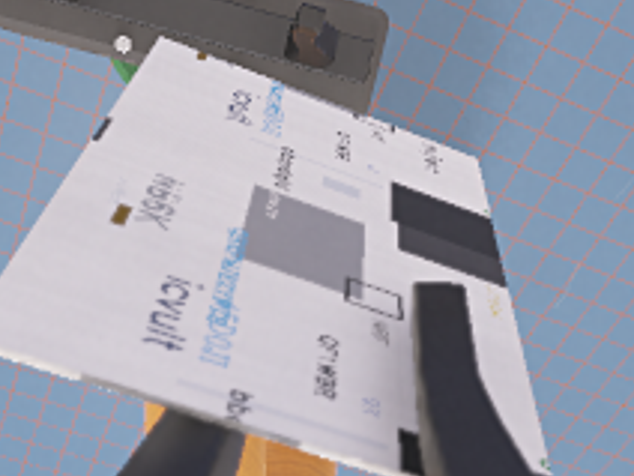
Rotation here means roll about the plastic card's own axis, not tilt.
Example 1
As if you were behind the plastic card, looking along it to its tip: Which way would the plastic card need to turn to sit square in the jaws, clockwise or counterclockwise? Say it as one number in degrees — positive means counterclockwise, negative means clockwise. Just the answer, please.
22

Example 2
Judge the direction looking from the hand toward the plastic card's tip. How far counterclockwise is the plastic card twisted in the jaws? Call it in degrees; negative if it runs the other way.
-22

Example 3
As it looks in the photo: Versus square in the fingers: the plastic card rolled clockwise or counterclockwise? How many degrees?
Clockwise, 22°

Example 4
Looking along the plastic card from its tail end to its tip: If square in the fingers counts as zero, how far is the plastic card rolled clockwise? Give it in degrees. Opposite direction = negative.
22

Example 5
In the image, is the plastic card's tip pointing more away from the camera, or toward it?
Away
